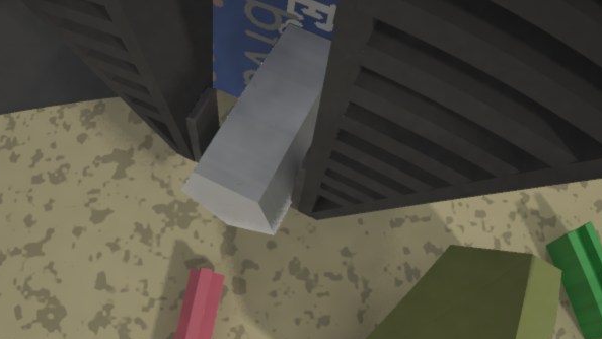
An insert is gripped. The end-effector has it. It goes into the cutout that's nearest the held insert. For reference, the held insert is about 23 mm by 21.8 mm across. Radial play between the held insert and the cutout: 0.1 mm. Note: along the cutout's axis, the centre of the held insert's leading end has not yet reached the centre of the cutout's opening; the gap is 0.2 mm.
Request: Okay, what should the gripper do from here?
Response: It's lined up and straight, so slide it straight in.
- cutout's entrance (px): (311, 60)
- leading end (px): (311, 60)
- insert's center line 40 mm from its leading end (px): (235, 190)
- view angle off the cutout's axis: 52°
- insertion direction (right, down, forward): [0.45, -0.85, 0.27]
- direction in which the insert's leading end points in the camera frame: [0.45, -0.85, 0.27]
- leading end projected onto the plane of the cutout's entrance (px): (311, 60)
